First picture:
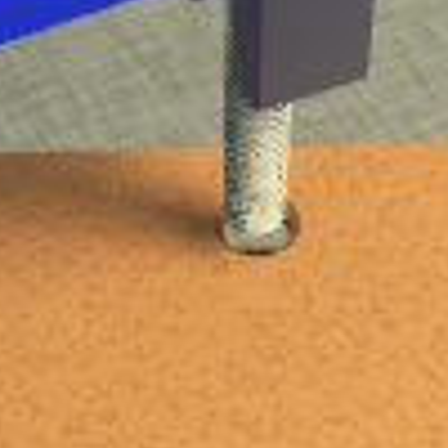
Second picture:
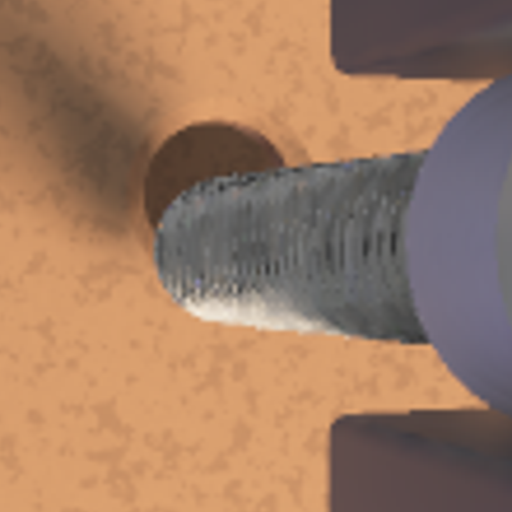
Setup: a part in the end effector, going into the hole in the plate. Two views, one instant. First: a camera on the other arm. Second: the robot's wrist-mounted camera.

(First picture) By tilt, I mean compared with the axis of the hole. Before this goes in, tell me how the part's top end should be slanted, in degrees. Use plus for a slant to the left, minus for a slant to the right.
+2°

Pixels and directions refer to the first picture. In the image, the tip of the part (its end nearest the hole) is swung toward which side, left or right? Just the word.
left

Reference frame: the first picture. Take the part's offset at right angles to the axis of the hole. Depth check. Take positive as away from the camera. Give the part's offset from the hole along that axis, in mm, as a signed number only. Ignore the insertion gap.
-4.6

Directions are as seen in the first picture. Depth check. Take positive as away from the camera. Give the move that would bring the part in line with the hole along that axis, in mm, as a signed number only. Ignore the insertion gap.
+4.6
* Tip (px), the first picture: (254, 214)
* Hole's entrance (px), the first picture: (257, 223)
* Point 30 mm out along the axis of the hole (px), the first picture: (254, 97)
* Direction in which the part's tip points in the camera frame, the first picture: [-0.07, 0.69, 0.72]
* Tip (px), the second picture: (222, 249)
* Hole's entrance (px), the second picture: (224, 193)
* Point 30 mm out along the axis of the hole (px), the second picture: (355, 179)
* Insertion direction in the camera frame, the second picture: [-0.43, 0.06, 0.90]
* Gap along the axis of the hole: 7.9 mm
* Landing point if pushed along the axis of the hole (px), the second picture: (194, 249)
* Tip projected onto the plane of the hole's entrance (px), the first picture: (254, 245)

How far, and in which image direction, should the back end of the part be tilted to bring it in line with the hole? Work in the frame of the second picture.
3° to the left

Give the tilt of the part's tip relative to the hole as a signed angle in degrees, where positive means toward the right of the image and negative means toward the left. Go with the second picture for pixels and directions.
-3°
